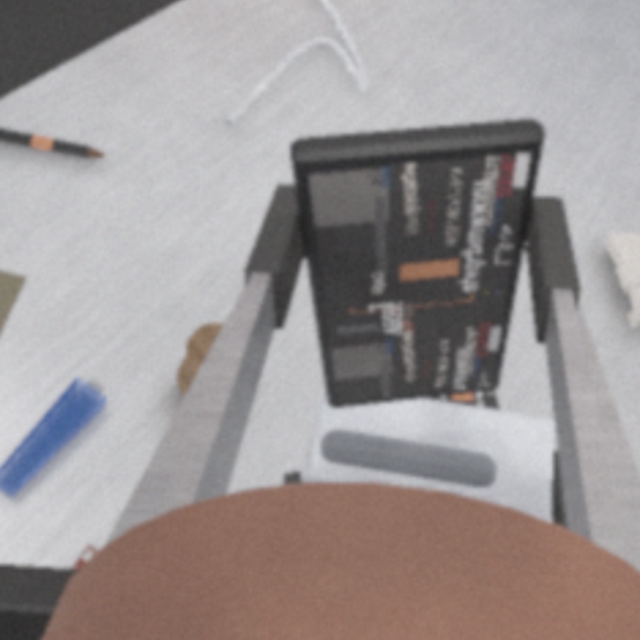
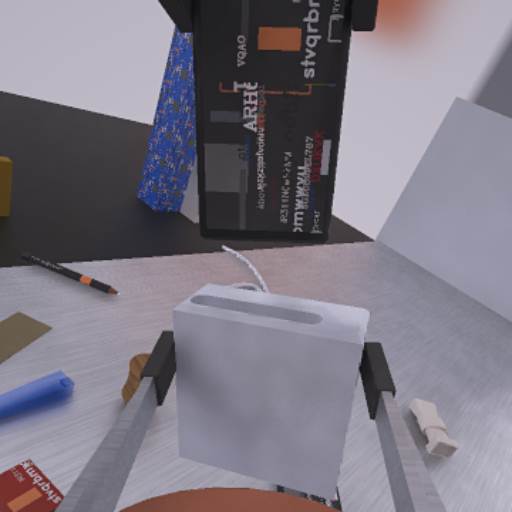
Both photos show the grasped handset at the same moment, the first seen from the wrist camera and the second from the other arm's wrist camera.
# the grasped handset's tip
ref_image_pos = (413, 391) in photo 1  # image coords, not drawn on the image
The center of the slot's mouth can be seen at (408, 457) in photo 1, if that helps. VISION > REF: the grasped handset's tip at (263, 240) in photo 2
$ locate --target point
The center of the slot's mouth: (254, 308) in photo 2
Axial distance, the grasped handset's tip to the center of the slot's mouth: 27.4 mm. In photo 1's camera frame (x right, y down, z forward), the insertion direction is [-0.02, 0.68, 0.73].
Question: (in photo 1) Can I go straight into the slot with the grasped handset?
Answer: Not yet. Turn the grasped handset 16.5 deg clockwise, as seen from its back end. Move the grasped handset 9 mm to the near side. Then push it straight in.

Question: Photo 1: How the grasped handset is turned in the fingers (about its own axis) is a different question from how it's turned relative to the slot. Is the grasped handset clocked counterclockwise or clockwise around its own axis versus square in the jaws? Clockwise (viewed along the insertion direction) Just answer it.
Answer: counterclockwise

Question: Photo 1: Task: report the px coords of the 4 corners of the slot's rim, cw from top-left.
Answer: (325, 426), (498, 455), (495, 490), (316, 460)

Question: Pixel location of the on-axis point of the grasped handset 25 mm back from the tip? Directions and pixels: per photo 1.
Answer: (414, 350)

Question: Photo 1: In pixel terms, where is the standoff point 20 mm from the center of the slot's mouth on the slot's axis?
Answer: (409, 430)

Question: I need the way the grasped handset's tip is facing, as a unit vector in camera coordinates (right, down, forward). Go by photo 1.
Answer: [0.00, 0.67, 0.74]

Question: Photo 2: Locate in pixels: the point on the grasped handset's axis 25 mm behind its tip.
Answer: (266, 177)

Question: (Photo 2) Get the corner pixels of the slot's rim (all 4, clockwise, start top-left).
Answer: (186, 302), (198, 293), (324, 314), (319, 325)

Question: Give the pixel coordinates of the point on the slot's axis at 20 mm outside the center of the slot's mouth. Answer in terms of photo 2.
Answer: (256, 263)

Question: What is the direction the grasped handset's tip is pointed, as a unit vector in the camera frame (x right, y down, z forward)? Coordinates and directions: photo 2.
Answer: [-0.03, 0.88, 0.47]

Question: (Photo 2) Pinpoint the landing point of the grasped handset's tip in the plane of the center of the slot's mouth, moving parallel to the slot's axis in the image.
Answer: (260, 301)

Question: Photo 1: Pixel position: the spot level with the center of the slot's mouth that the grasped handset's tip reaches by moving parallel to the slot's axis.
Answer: (411, 431)
